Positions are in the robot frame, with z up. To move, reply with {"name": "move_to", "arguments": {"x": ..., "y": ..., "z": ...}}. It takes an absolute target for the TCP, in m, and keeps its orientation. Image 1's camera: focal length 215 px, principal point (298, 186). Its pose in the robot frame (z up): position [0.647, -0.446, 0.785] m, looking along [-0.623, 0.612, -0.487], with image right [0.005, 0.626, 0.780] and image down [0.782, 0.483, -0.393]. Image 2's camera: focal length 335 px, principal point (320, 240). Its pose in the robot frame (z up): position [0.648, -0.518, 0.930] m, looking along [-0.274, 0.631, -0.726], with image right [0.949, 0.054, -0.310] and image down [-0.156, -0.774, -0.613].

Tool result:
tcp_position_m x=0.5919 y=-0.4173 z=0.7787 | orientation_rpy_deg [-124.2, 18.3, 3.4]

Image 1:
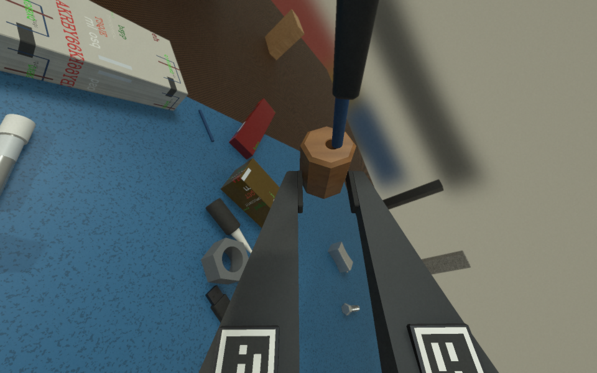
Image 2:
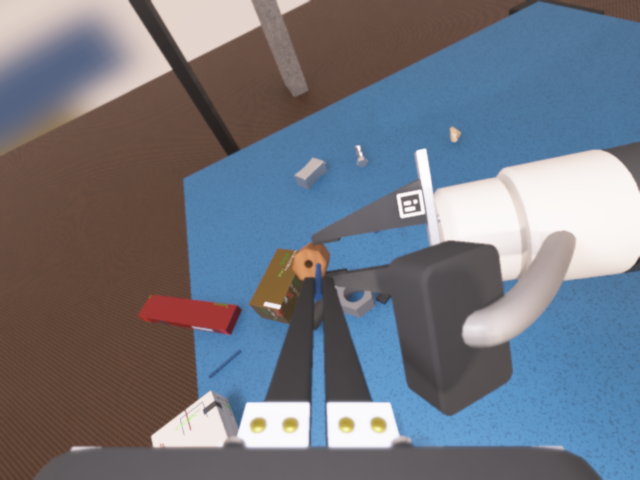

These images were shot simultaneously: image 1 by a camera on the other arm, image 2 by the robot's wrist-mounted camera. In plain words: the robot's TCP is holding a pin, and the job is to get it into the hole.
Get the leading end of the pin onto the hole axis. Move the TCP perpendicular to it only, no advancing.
{"name": "move_to", "arguments": {"x": 0.5839, "y": -0.4178, "z": 0.7794}}
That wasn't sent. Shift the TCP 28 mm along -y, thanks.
{"name": "move_to", "arguments": {"x": 0.5919, "y": -0.4453, "z": 0.7787}}
